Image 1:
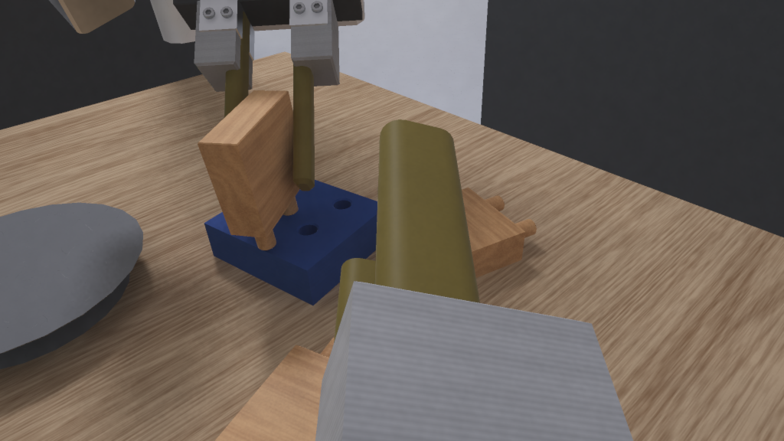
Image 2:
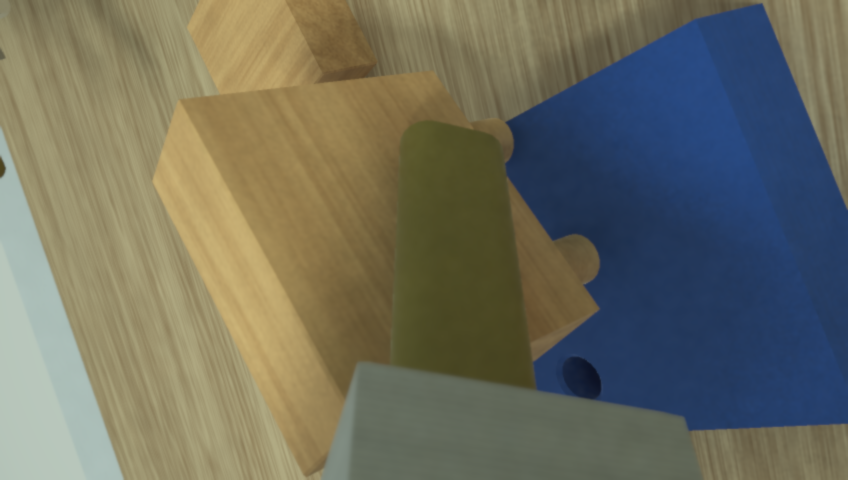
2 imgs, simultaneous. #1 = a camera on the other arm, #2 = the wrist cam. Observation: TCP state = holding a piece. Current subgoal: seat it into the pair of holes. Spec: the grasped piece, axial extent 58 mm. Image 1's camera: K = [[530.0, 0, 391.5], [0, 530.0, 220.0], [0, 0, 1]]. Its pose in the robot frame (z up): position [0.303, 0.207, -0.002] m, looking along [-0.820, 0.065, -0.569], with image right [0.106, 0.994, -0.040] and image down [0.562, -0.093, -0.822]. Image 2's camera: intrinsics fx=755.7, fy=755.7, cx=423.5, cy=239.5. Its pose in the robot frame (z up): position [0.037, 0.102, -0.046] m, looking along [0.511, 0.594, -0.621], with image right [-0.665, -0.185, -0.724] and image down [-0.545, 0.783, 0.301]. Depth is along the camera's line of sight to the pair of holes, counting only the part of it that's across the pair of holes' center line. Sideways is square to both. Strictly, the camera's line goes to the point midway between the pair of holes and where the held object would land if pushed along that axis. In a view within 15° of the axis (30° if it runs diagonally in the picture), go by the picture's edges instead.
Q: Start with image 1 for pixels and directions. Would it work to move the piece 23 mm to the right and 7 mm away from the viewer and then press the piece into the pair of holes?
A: No. Swing the piece's tail end 4 deg to the right, pivoting on its tip. Turn it 20 deg clockwise, as seen from its tail end. Then make that move, and push it straight in.
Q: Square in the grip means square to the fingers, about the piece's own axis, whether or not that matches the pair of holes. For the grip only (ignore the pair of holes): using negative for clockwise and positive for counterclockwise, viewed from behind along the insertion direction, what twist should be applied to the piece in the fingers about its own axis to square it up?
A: 15°
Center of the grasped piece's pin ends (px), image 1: (279, 227)
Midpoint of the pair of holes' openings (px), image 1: (325, 215)
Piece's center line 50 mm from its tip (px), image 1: (251, 132)
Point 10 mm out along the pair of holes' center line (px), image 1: (323, 198)
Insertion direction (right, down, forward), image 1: [0.04, 0.82, 0.57]
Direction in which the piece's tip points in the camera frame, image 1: [0.10, 0.79, 0.60]
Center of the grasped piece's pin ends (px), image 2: (538, 197)
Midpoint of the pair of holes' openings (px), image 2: (552, 316)
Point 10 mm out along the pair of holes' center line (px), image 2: (517, 336)
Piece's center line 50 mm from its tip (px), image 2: (294, 270)
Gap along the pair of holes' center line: 2 mm
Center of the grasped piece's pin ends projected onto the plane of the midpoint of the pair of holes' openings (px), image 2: (546, 194)
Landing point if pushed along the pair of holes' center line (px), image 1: (279, 231)
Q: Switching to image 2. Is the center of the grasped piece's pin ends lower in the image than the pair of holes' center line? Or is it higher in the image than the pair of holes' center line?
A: Higher
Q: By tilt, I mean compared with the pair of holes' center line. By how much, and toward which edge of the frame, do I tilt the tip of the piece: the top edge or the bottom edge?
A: 4° toward the top edge
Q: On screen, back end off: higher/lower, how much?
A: Higher, 4°
